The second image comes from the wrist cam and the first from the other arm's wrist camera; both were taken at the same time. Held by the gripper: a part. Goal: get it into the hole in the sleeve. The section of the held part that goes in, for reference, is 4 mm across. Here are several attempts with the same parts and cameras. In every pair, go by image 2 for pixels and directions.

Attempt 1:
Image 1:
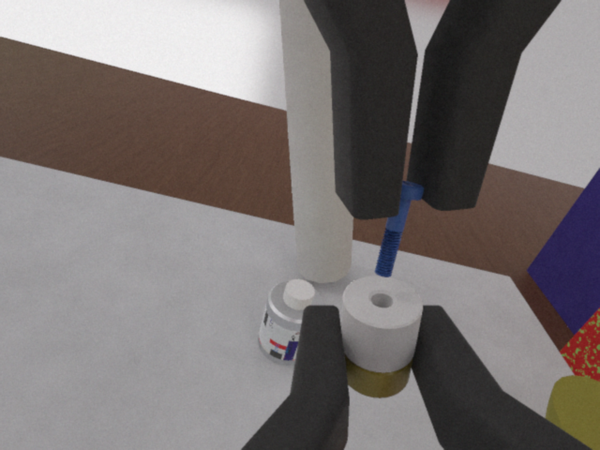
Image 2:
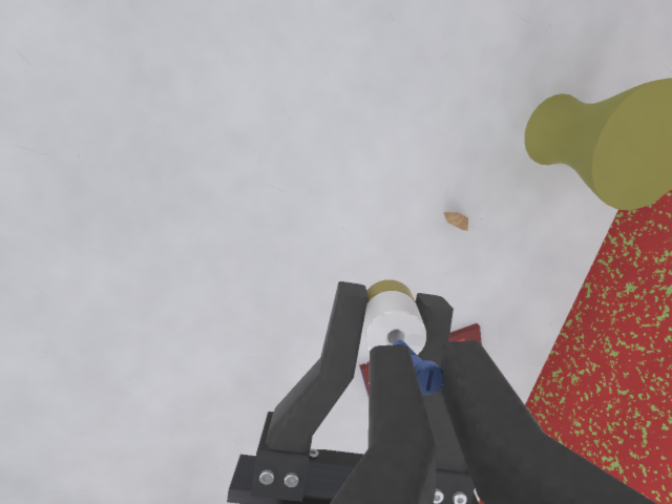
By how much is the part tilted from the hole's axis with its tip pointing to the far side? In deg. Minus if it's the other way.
7
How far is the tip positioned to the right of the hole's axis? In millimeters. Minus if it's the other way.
0.3
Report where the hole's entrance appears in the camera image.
(396, 338)
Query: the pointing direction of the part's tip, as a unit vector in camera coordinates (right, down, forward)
[-0.22, -0.15, 0.96]

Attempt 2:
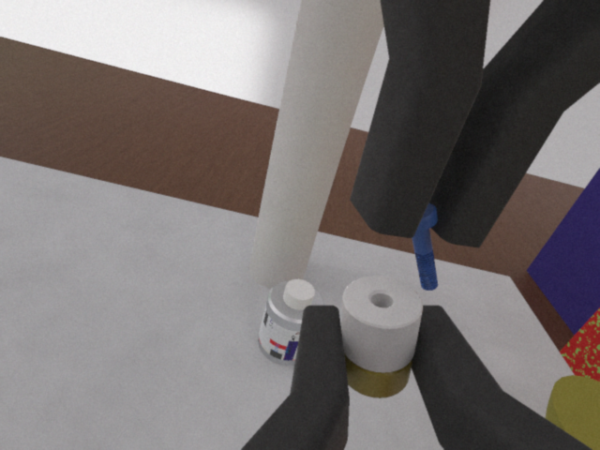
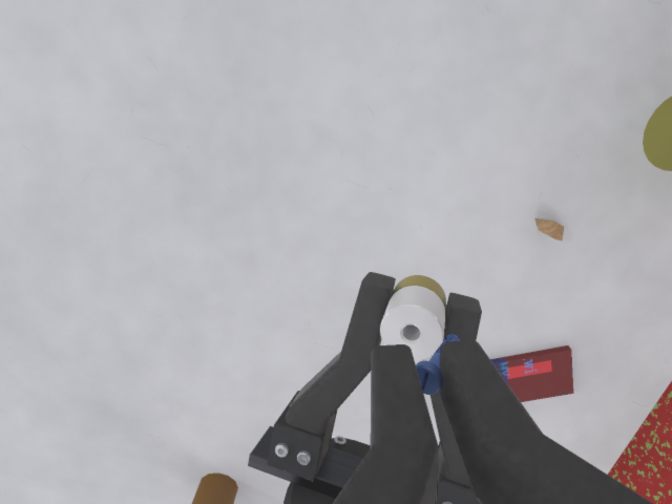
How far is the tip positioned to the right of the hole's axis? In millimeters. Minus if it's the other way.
11.6
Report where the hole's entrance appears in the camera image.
(411, 333)
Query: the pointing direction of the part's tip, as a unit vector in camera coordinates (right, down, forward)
[0.53, -0.27, 0.81]

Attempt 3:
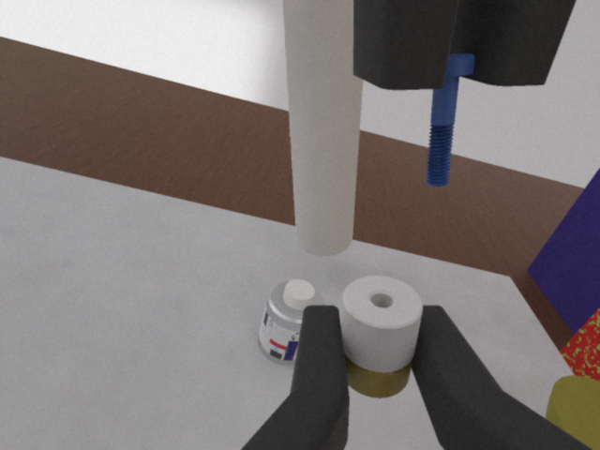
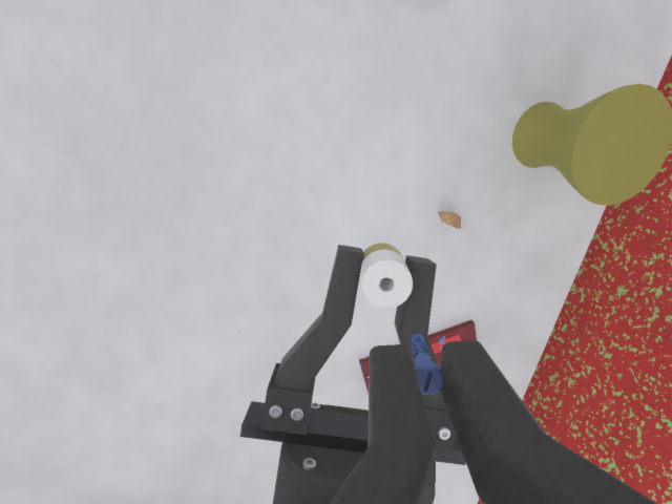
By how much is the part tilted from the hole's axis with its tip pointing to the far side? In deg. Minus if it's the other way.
3
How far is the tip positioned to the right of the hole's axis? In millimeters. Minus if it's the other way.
4.0
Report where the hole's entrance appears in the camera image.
(387, 285)
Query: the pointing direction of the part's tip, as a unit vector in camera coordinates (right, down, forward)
[0.05, -0.25, 0.97]
